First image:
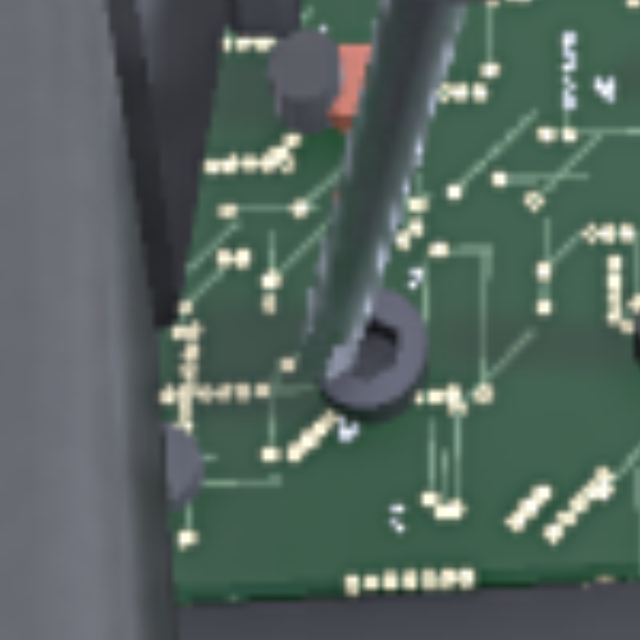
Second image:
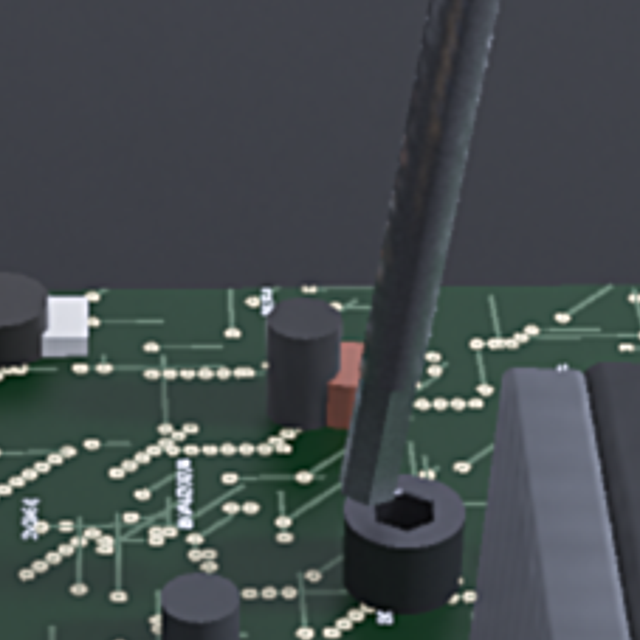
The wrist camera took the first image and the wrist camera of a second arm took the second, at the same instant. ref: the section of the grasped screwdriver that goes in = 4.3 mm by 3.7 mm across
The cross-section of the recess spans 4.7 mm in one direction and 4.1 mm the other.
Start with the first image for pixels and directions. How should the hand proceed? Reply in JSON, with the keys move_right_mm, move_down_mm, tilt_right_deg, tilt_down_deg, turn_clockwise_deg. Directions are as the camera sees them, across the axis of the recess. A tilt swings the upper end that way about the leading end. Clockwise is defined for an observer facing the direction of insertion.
{"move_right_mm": 2.8, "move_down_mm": -1.1, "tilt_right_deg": -8, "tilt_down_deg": 1, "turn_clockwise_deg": -1}
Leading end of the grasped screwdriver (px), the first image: [327, 352]
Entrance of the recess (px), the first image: [368, 346]
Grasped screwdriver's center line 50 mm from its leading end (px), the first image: [390, 122]
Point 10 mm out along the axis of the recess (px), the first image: [362, 311]
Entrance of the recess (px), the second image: [404, 510]
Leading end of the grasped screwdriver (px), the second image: [366, 490]
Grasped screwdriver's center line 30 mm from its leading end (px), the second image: [440, 119]
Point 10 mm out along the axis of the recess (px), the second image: [410, 395]
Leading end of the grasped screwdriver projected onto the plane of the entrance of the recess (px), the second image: [365, 518]
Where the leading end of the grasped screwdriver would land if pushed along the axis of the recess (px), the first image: [329, 360]
